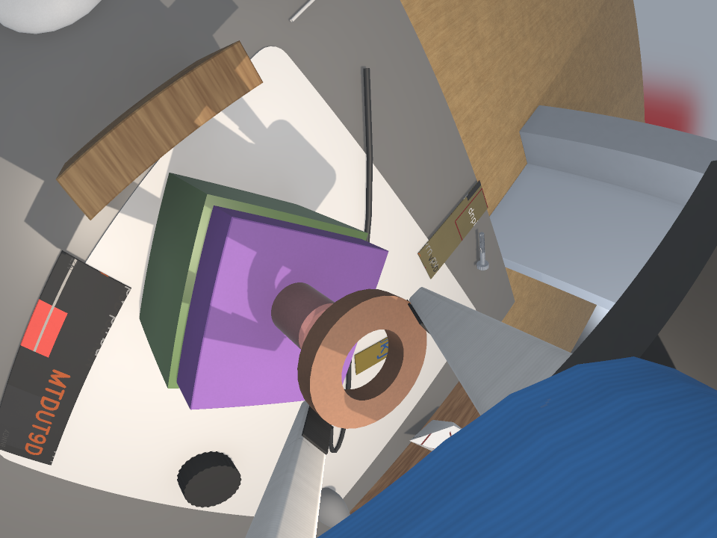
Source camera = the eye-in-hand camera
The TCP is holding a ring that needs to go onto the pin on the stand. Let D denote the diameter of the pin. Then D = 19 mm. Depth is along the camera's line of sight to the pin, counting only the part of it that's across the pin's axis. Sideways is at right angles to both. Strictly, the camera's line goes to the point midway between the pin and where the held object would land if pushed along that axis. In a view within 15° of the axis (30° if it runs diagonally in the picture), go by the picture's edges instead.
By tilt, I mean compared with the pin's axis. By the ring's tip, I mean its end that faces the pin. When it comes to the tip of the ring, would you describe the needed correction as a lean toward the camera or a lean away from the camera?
Toward
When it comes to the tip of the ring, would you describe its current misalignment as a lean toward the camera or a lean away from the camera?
Away
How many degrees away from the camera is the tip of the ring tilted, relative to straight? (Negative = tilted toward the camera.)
7.2°
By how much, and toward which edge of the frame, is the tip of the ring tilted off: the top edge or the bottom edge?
2.5° toward the bottom edge
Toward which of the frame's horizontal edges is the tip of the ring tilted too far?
Toward the bottom edge
